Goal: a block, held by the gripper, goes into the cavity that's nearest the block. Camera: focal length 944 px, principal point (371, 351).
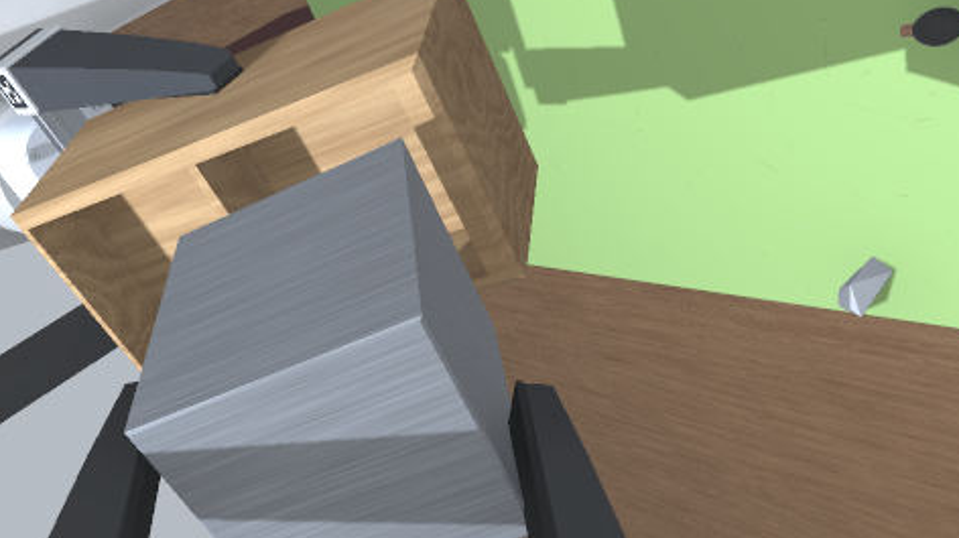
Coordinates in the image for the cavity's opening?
(343, 220)
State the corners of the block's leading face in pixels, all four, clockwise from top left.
(183, 236), (400, 139), (490, 324), (295, 400)
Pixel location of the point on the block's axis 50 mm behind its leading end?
(342, 451)
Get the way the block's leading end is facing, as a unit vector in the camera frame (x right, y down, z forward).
[-0.02, -0.60, 0.80]
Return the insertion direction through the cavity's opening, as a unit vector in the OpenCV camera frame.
[0.19, -0.67, 0.72]
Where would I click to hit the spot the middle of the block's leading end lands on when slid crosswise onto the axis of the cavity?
(316, 296)
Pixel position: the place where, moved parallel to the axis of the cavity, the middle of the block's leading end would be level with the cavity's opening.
(368, 206)
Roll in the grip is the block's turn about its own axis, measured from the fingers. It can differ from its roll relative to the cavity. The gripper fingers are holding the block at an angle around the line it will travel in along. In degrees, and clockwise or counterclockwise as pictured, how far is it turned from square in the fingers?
27 degrees, counterclockwise
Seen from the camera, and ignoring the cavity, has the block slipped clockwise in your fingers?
No
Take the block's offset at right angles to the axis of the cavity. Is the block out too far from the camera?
No
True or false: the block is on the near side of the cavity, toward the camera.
True
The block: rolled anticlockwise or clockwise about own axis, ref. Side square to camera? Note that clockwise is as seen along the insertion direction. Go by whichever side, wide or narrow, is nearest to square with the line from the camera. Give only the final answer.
Anticlockwise
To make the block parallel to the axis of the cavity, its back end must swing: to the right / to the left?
Left
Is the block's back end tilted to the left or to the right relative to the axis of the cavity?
Right
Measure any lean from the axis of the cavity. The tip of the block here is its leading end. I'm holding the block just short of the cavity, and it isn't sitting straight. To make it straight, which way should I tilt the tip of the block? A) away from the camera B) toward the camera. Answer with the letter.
B
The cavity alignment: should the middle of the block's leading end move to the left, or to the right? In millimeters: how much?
Left, 4.2 mm
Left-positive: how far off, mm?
-4.2 mm
